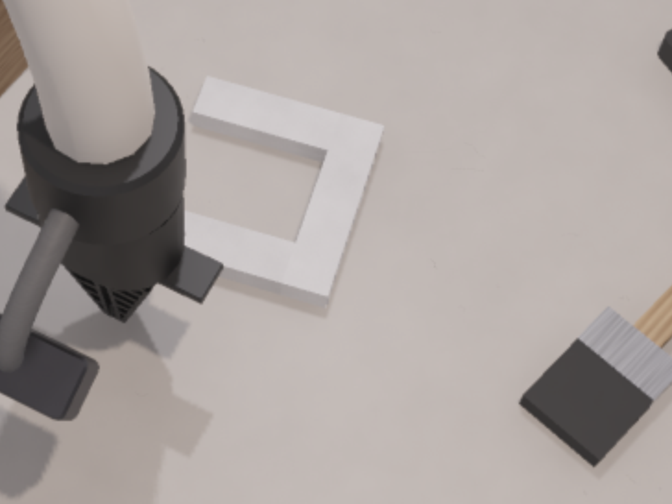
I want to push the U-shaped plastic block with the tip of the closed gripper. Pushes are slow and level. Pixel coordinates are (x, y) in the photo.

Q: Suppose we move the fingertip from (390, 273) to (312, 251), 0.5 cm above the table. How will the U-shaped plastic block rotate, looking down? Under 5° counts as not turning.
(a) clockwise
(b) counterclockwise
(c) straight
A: a
